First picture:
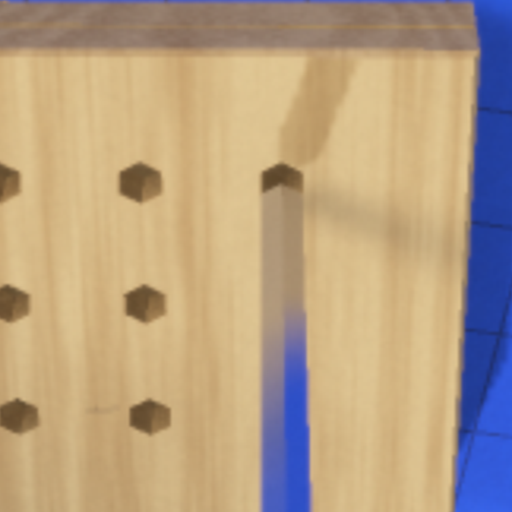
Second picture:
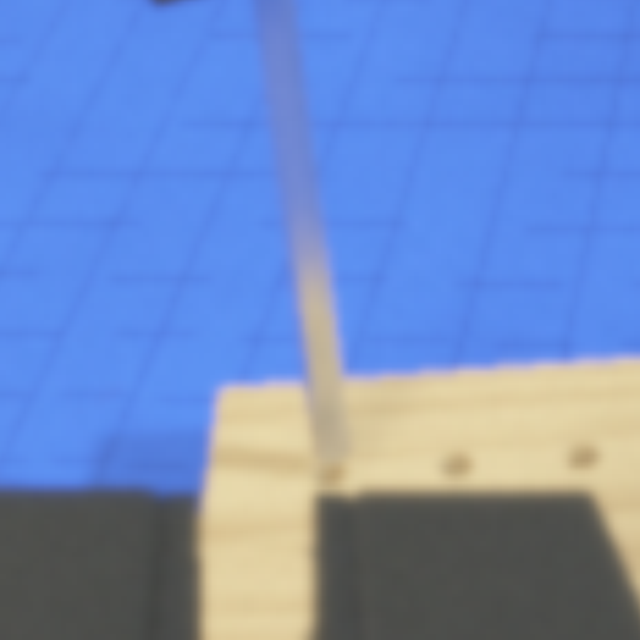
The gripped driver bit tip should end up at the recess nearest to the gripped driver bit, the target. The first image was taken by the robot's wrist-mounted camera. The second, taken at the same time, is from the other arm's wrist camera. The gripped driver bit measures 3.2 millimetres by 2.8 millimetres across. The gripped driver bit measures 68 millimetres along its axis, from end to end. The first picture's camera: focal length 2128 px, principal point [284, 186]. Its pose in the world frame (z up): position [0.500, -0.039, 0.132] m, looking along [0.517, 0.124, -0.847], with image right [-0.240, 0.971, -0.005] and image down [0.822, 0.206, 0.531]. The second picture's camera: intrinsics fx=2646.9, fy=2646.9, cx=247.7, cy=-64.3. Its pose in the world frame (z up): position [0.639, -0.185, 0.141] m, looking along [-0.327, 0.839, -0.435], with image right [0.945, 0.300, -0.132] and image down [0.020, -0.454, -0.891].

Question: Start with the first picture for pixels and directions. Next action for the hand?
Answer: It's lined up and straight, so guide it straight in.
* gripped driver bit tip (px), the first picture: [281, 202]
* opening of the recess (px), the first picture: [281, 183]
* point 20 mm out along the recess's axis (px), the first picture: [279, 357]
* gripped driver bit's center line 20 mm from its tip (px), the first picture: [284, 383]
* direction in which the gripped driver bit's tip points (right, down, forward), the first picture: [-0.01, -0.54, 0.84]
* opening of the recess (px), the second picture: [330, 473]
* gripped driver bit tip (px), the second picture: [332, 455]
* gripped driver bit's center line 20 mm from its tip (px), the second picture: [305, 246]
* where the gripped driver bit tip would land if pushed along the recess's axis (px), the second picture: [335, 472]
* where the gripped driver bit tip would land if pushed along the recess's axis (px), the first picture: [282, 188]
